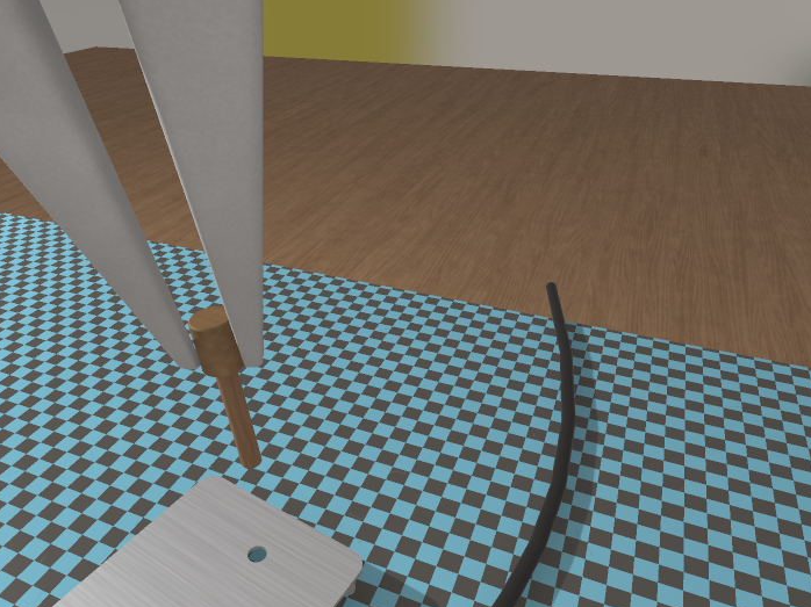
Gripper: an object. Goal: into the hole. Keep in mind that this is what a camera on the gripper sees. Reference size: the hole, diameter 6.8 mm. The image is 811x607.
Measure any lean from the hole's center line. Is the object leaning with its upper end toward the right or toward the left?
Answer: Its upper end is leaning toward the left.
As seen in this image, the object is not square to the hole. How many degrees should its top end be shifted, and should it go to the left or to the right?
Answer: 5.3 degrees, to the right
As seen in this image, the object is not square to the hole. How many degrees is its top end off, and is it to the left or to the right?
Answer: 5.3 degrees, to the left
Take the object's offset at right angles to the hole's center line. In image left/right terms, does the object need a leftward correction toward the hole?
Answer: Yes
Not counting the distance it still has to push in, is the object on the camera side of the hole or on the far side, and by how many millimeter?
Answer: On the far side, 2.2 mm.
